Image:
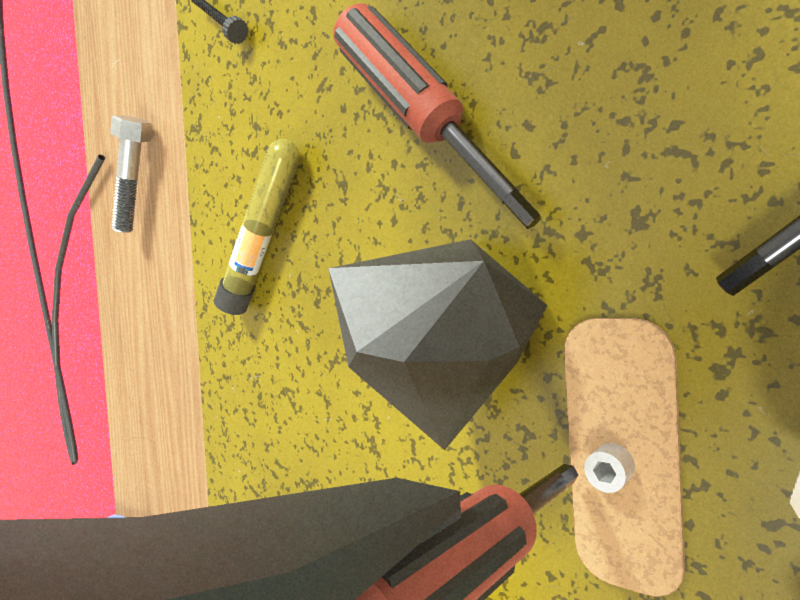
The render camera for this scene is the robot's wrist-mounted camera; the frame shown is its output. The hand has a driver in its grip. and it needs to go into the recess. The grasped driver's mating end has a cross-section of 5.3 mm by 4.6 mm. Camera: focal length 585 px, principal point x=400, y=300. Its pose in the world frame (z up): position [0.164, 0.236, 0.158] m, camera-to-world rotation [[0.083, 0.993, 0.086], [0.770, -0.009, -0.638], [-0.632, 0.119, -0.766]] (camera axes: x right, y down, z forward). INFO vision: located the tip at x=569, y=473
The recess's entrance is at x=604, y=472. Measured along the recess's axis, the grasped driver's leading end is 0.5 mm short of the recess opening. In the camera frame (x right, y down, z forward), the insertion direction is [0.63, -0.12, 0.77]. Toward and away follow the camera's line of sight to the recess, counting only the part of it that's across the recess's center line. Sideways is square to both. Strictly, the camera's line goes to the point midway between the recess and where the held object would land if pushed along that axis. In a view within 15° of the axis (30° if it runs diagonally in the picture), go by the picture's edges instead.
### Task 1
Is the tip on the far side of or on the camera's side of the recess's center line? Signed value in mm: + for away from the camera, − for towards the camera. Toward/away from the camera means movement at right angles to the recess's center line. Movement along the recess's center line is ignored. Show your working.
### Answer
Tip at x=569, y=473, recess at x=604, y=472
Gap along the axis ≈ 0.5 mm
Pushed straight in, it lands at x=569, y=472
Its miss has a component of 25.6 px away from the camera
Scale that way ≈ 3.31 px/mm
Offset = 25.6 / 3.31 = 7.7 mm
So: +7.7

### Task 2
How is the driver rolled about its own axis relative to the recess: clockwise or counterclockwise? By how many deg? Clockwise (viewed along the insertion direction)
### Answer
clockwise, 1°

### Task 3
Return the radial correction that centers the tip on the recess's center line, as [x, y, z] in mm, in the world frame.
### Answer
[-1.8, 9.3, 0.0]

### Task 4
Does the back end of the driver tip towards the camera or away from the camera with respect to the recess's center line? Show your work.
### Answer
Tip at x=569, y=473
50 mm back along its center line: x=482, y=536
If it were straight, that would be at x=465, y=560
The difference has a component of 26.8 px towards the camera
At about 3.78 px/mm, that's 26.8 / 3.78 = 7.1 mm
Its back end leans asin(7.1 / 50) = 8° that way, so its tip points away from the camera
So: towards

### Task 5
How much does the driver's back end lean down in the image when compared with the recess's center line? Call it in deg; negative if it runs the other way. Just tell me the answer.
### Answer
-1

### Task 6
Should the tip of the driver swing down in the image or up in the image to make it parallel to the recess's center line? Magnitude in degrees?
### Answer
up, 1°

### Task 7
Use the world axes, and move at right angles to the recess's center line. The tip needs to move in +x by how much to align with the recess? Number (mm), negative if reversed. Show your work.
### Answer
Move down in the image ≈ 5.4 mm, along [0.70, 0.72, 0.00]
Move away from the camera ≈ -7.7 mm, along [0.72, -0.70, 0.00]
x: 5.4 × 0.7 + -7.7 × 0.72 = -1.8 mm
So: -1.8

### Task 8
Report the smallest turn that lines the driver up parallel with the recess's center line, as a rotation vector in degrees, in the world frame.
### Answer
[5, 7, 0]
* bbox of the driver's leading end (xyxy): [559, 463, 578, 482]
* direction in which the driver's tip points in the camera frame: [0.57, 0.00, 0.82]
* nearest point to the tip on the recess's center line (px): x=603, y=472
